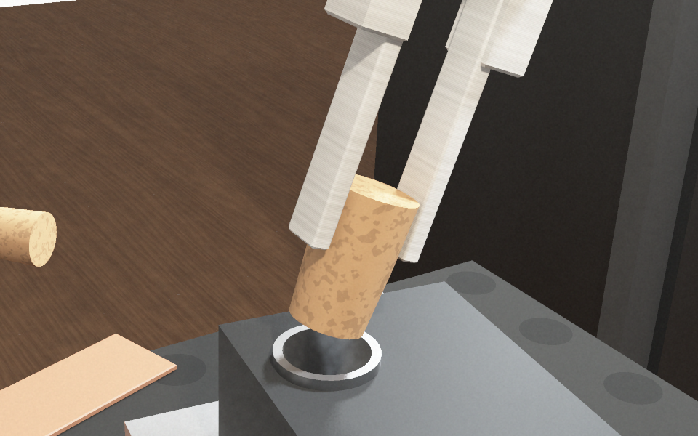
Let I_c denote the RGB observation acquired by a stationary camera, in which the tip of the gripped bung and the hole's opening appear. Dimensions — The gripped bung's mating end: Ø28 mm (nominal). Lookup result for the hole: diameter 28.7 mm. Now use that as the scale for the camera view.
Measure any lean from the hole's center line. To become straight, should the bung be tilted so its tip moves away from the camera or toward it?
It should be tilted so its tip moves away from the camera.

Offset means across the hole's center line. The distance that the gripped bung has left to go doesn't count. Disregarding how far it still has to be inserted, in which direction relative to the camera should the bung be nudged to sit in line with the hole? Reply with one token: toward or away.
toward

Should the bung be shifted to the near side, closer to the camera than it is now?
Yes

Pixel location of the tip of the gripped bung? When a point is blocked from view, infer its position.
[326, 321]

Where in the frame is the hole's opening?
[327, 350]

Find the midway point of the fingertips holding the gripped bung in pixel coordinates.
[353, 246]

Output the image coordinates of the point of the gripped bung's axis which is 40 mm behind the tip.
[368, 205]

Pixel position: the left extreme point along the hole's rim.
[282, 348]

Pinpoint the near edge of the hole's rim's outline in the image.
[326, 374]

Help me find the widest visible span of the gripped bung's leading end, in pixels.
78 px

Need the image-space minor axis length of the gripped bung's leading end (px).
25 px

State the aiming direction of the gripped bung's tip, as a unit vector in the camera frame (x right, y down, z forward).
[-0.33, 0.92, 0.23]

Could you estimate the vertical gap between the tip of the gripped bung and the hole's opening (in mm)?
9.5 mm

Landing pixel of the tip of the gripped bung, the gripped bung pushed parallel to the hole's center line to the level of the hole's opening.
[325, 346]

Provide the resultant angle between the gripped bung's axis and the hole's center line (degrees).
20°
